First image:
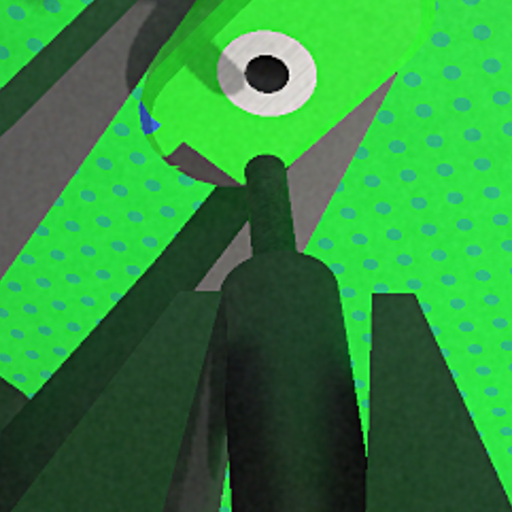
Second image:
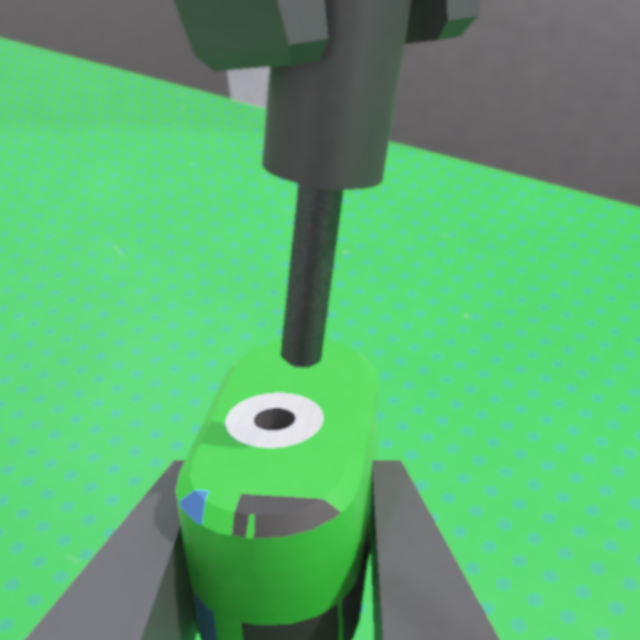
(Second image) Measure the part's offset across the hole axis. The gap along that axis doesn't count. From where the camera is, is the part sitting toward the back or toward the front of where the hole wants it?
front
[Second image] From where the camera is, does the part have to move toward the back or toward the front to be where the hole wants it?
back
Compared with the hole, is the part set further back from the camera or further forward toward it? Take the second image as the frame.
Further forward
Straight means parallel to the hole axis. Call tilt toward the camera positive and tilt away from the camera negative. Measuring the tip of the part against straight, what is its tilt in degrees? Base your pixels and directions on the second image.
+2°
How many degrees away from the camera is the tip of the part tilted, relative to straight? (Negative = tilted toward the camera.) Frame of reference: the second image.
-2°
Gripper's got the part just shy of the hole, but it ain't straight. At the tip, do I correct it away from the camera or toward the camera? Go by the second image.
Away
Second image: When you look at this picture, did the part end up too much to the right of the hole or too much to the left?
right
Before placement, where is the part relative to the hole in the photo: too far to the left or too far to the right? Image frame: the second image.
It's too far to the right.
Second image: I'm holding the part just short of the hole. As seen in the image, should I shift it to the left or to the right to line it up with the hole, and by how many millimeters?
To the left, 2.8 mm
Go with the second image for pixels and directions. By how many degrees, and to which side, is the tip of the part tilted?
8° to the left
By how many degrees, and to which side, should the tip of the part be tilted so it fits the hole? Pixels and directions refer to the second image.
8° to the right
